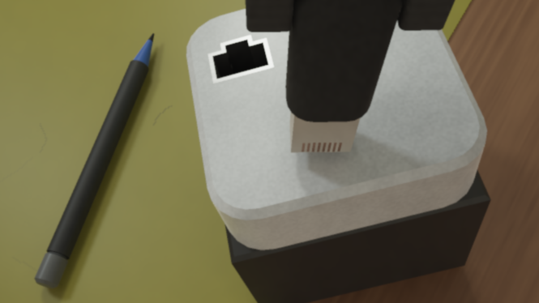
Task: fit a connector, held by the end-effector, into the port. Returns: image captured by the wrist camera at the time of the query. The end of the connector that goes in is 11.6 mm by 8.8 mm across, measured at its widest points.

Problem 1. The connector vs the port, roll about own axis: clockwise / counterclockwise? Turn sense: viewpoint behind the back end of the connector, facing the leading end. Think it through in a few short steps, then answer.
Across its leading end, its midline runs from (290, 138) to (348, 137)
Matched to the port, that would run from (290, 143) to (347, 133)
So it's rolled about 10° clockwise
Answer: clockwise

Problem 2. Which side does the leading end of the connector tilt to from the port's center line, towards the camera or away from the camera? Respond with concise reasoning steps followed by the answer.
Leading end at (319, 138)
30 mm back along its center line: (338, 36)
If it were straight, that would be at (301, 31)
The difference has a component of 12.3 px towards the camera
At about 5.02 px/mm, that's 12.3 / 5.02 = 2.5 mm
Its back end leans asin(2.5 / 30) = 5° that way, so its leading end points away from the camera
Answer: away

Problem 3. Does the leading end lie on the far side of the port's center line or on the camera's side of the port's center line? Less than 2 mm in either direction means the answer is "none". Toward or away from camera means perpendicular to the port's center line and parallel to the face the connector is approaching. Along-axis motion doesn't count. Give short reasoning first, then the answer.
Leading end at (319, 138), port at (240, 60)
Gap along the axis ≈ 2.4 mm
Pushed straight in, it lands at (320, 144)
Its miss has a component of 101.5 px towards the camera
Scale that way ≈ 3.73 px/mm
Offset = 101.5 / 3.73 = 27.2 mm
Answer: camera's side

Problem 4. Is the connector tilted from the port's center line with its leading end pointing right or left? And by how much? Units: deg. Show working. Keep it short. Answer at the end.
Leading end at (319, 138)
30 mm back along its center line: (338, 36)
If it were straight, that would be at (301, 31)
The difference has a component of 33.6 px right
At about 6.74 px/mm, that's 33.6 / 6.74 = 5.0 mm
Its back end leans asin(5.0 / 30) = 10° that way, so its leading end points left
Answer: left, 10°
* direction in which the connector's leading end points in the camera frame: [0.01, 0.43, 0.90]
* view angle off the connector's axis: 31°
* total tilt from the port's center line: 11°
